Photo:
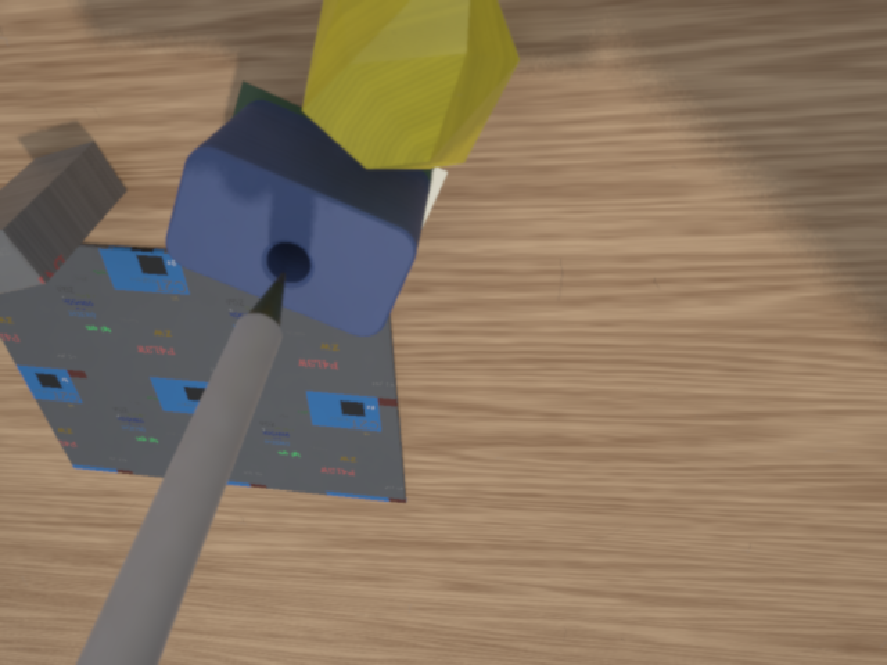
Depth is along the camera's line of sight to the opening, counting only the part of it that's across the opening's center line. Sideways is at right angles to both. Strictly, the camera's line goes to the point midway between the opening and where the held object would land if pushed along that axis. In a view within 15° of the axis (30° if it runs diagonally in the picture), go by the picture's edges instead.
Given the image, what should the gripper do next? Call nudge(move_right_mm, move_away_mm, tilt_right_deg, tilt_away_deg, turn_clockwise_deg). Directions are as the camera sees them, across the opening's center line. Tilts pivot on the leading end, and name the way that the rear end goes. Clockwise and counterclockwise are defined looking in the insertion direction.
nudge(-0.2, -0.4, -3, -6, 0)
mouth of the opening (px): (287, 264)
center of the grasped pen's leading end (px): (283, 273)
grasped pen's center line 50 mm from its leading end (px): (227, 406)
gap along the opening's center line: 4.6 mm
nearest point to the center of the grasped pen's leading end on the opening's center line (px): (283, 272)
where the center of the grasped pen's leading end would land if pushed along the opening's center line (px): (287, 266)
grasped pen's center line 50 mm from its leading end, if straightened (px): (223, 382)
